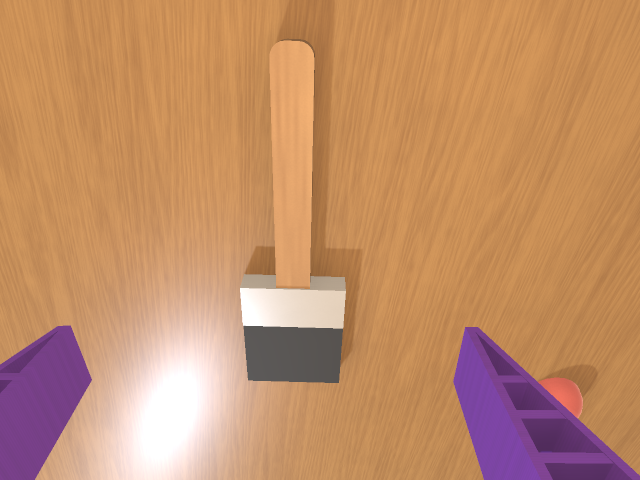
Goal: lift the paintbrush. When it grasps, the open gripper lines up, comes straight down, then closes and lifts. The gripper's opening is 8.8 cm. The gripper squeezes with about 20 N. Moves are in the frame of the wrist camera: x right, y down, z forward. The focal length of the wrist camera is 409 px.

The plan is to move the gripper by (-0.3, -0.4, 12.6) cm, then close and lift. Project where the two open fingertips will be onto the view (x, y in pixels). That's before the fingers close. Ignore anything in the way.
(211, 281) and (373, 281)

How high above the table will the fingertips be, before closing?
0.7 cm

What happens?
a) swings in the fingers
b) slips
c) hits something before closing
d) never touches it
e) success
e

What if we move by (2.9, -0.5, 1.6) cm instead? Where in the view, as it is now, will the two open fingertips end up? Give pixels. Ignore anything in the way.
(221, 319) and (544, 320)

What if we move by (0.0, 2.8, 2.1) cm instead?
(124, 430) and (434, 432)
